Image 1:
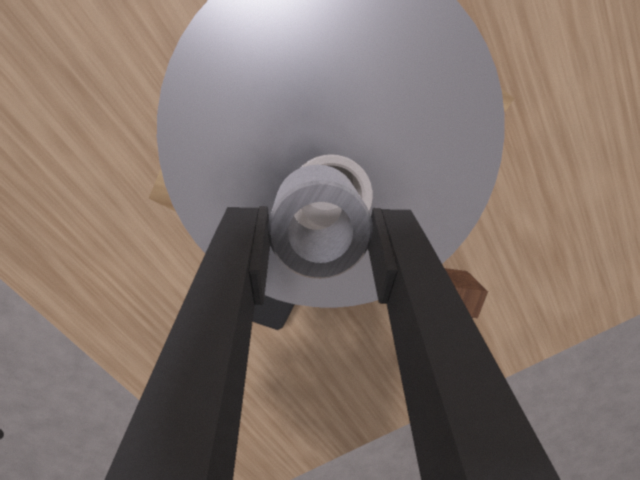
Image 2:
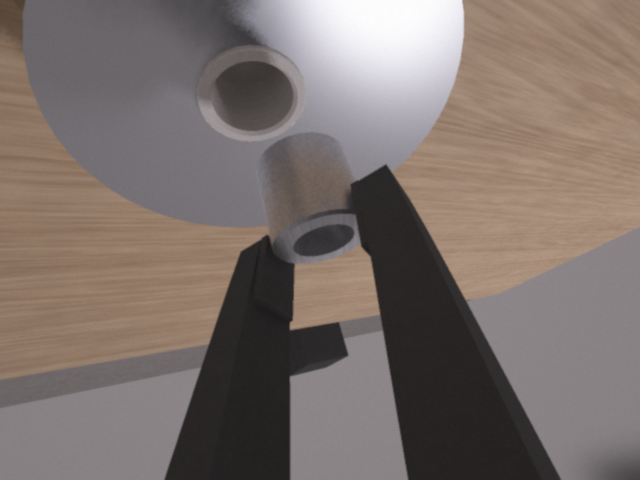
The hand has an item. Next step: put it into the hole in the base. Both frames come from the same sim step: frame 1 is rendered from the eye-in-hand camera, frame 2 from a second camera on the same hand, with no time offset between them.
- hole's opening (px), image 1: [331, 198]
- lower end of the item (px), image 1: [317, 206]
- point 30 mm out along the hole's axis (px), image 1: [339, 223]
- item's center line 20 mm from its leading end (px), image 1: [320, 229]
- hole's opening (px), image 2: [254, 102]
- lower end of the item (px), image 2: [301, 167]
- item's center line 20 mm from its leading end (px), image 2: [321, 231]
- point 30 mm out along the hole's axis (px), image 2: [273, 179]
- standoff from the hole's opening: 27.6 mm
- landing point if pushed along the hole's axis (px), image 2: [280, 98]
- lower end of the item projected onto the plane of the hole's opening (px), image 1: [314, 185]

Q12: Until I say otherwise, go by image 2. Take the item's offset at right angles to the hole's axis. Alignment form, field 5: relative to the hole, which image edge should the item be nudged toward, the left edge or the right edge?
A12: Left edge

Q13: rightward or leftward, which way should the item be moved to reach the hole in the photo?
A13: leftward

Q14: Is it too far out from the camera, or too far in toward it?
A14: Too far out from the camera, 0.9 mm.

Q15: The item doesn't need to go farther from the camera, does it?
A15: No, it doesn't.
